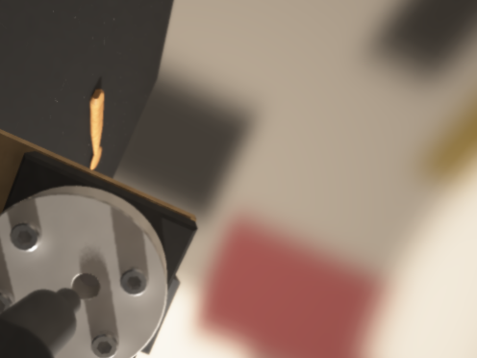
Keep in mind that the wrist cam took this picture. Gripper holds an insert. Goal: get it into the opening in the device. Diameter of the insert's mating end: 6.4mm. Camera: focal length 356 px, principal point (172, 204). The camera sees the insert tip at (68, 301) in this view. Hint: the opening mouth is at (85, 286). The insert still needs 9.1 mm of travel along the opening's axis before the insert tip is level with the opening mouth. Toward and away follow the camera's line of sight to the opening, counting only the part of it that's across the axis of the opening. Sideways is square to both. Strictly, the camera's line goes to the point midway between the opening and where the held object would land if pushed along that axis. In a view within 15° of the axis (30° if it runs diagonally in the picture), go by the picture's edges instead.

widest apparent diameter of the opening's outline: 28 px
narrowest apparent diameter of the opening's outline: 25 px
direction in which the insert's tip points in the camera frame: [0.24, -0.19, 0.95]
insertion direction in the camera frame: [-0.03, -0.20, 0.98]
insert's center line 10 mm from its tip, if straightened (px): (54, 325)
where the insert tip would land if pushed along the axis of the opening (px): (78, 283)
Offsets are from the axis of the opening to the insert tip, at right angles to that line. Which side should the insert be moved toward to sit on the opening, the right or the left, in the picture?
right
